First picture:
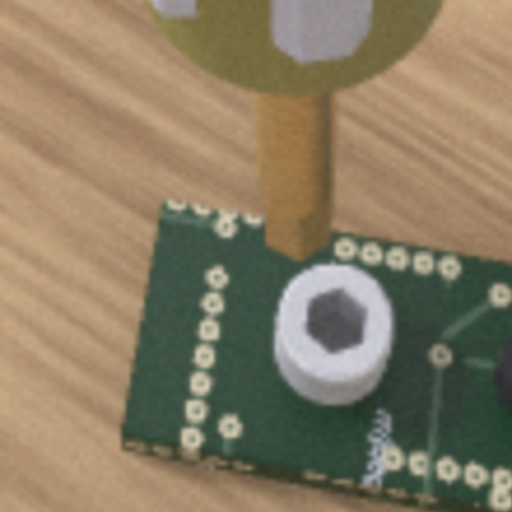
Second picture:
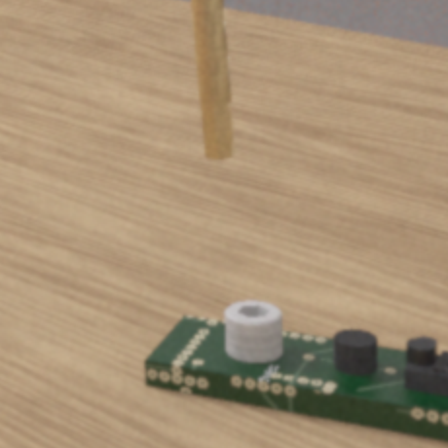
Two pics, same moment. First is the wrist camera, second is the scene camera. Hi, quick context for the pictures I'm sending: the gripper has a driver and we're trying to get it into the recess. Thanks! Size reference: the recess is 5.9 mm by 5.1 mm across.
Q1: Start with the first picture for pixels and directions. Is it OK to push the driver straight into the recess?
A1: Not yet. Swing the driver's upper end 3° right, pivoting on its bottom. Twist it 11° clockwise, as seen from its upper end. Shift the driver 4 mm right and 3 mm away from the camera. Then push it straight in.
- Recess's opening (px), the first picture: [336, 320]
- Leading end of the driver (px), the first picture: [297, 226]
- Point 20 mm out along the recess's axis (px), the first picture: [352, 243]
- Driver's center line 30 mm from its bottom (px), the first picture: [294, 63]
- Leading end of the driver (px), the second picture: [220, 155]
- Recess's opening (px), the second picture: [253, 311]
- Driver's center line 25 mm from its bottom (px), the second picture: [208, 19]
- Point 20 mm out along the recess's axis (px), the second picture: [251, 207]
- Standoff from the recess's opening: 30 mm
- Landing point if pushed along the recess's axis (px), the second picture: [224, 313]
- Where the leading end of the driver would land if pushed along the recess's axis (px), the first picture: [280, 345]
